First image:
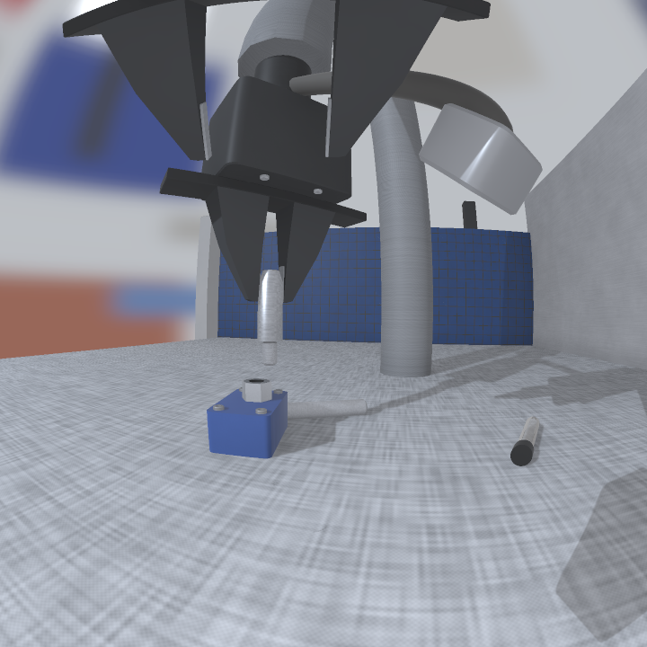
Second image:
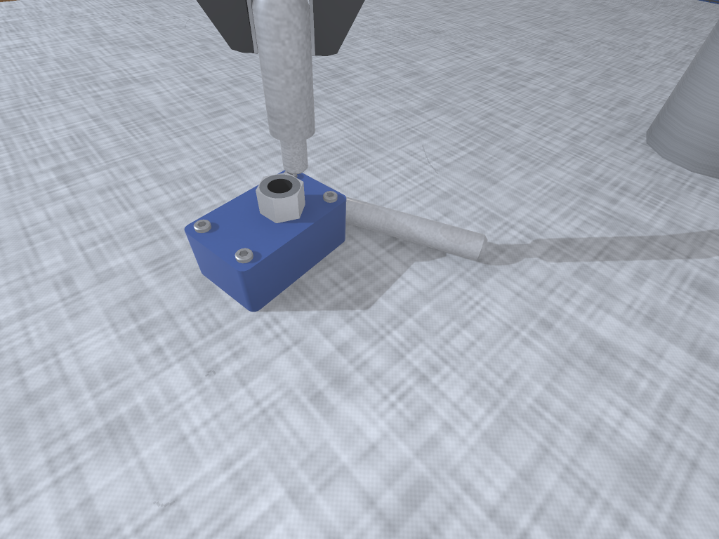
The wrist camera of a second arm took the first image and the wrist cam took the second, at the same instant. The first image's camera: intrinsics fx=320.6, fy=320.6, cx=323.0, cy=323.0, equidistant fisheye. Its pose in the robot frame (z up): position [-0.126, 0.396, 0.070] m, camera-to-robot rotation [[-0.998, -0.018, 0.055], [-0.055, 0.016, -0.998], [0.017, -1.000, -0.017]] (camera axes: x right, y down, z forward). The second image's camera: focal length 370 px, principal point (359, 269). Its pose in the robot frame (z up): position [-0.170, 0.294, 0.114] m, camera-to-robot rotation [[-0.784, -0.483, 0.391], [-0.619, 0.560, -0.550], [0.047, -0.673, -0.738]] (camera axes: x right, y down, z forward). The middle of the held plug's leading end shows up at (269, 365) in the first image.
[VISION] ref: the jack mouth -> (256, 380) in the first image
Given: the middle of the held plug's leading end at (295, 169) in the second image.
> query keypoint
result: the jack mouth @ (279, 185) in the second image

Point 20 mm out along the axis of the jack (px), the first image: (256, 346)
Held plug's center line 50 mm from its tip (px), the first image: (270, 277)
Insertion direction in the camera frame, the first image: [-0.02, 1.00, 0.02]
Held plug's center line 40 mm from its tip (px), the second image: (283, 36)
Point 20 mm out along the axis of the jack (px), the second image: (273, 134)
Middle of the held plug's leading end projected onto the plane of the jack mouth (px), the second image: (298, 192)
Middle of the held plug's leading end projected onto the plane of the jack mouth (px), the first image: (269, 381)
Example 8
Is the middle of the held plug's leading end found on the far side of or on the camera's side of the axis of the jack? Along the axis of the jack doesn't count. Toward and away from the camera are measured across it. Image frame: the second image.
Camera's side
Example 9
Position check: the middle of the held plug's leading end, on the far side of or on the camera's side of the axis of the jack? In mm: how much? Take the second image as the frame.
Camera's side, 4.6 mm
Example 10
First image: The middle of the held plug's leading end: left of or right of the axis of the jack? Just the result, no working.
Right
